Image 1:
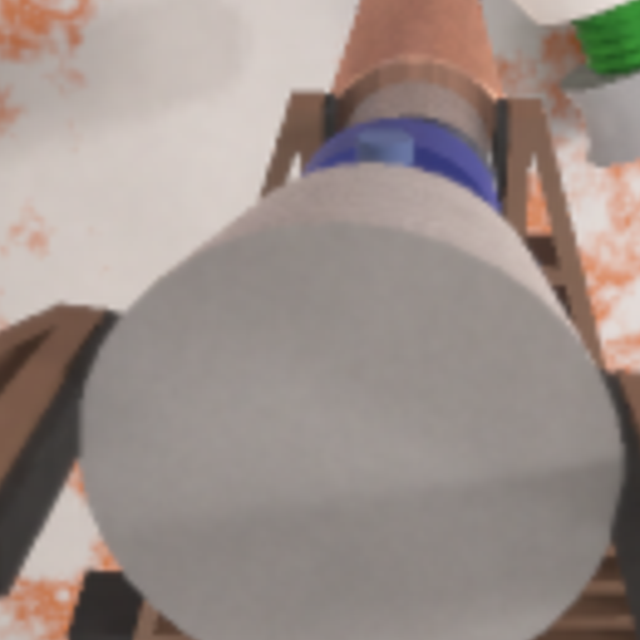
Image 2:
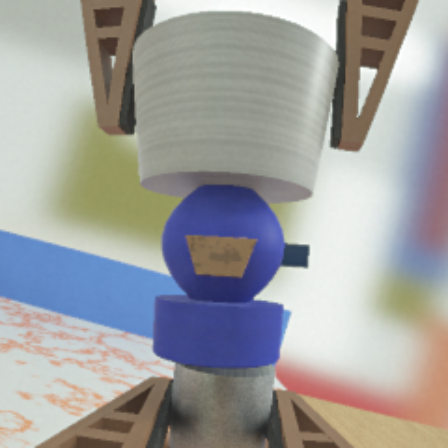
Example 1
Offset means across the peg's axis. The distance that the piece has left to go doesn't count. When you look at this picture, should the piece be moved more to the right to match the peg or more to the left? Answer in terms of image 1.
right
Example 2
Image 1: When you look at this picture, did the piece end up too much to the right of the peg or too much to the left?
left
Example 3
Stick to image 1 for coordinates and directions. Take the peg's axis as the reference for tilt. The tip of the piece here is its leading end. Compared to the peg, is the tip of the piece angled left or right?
Right.
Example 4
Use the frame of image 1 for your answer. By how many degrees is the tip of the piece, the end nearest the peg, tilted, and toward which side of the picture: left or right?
2° to the right
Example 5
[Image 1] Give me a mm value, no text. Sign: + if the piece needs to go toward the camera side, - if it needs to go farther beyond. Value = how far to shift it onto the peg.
2
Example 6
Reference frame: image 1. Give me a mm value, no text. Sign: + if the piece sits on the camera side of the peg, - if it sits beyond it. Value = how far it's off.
-2
